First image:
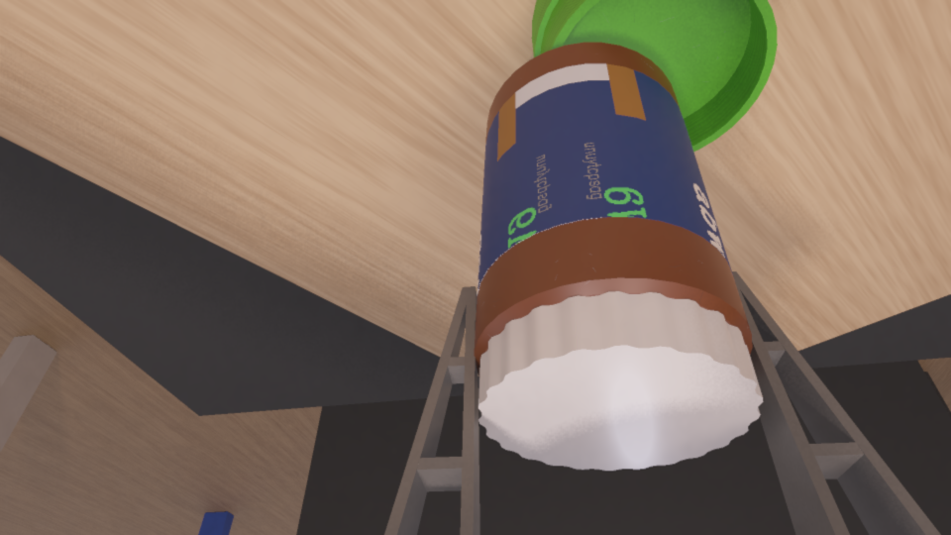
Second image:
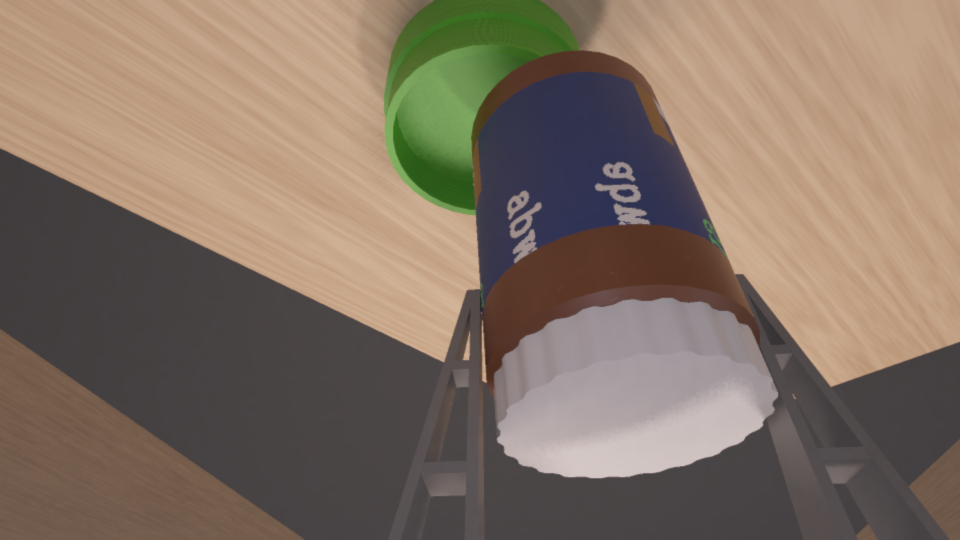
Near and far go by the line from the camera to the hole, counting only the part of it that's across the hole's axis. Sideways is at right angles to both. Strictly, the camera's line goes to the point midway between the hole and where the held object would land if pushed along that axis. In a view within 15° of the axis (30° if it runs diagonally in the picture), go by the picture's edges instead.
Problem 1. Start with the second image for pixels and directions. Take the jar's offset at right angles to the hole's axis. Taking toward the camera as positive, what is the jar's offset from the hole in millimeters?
8 mm
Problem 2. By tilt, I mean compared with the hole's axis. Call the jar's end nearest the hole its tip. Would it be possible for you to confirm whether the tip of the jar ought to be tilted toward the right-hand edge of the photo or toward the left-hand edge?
It ought to be tilted toward the right-hand edge.
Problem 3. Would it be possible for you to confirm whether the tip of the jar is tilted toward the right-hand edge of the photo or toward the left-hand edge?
It is tilted toward the left-hand edge.
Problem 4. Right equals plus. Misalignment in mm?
26 mm
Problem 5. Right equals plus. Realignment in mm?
-26 mm
